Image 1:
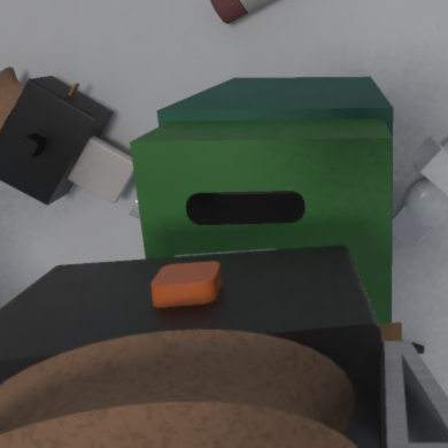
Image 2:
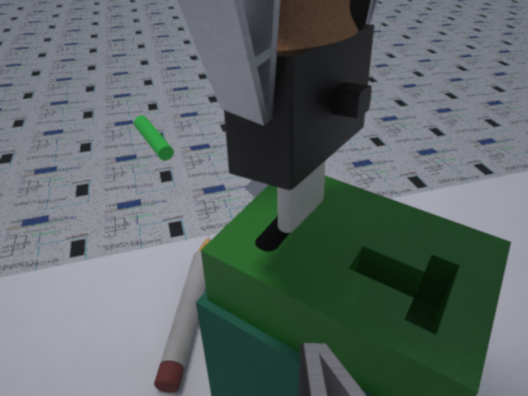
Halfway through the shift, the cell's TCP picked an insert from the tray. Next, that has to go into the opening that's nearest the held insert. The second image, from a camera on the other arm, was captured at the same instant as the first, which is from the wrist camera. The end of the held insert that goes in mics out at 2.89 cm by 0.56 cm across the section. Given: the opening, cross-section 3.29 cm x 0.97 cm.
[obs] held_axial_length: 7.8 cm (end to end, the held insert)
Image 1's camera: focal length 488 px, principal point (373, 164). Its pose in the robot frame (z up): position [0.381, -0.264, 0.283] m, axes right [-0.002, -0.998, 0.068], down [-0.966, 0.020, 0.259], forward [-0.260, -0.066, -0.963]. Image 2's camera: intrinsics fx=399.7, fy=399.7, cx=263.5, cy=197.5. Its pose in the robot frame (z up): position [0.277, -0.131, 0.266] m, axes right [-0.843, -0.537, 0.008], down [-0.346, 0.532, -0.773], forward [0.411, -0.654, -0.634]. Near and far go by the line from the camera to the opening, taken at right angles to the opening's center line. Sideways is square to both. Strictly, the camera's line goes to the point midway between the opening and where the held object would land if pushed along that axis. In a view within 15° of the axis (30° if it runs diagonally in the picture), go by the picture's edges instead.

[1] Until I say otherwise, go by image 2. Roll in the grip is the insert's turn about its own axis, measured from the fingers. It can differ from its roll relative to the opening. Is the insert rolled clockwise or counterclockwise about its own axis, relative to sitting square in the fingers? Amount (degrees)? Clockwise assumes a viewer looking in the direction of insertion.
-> counterclockwise, 1 deg
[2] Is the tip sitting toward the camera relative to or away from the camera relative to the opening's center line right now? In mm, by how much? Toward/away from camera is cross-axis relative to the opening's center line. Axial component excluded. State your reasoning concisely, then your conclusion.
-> Image 2: tip at (302, 213), opening at (282, 225)
Image 1: tip at (226, 261), opening at (246, 208)
Let g be the gap along the axis, d the offset away from image 2's camera, and s the offset to the right in image 2
s ≈ 7.2 mm
In image 2 it looks 4.8 mm out along the axis: 0.73 g + 0.68 d - 0.02 s = 4.8
In image 1 it looks 14.4 mm out along the axis: 0.38 g - 0.77 d + 0.51 s = 14.4
Solving: g = 13.5 mm, d = -7.3 mm
Final answer: toward, 7.3 mm
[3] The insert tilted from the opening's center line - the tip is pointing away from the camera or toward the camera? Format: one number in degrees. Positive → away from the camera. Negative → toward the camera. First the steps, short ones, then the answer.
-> If it were straight, the insert would be seen about 49° from end-on
It's seen about 57° from end-on
Its tail end leans 57 - 49 = 8° away from the camera, so its tip points toward the camera
Final answer: -8
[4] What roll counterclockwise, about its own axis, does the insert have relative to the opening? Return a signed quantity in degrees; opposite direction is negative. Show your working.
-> Across its tip, its midline runs from (295, 211) to (308, 215)
Matched to the opening, that would run from (295, 211) to (308, 215)
So it's rolled about 0°
Final answer: 0
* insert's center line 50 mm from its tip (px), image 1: (189, 369)
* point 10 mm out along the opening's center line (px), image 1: (239, 221)
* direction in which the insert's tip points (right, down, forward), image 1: [-0.18, -0.15, 0.97]
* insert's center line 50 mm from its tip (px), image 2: (305, 78)
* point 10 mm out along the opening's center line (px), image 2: (283, 206)
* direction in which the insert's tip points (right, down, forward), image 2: [0.03, 0.86, 0.51]
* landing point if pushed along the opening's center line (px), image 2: (299, 238)
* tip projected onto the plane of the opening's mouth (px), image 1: (237, 240)
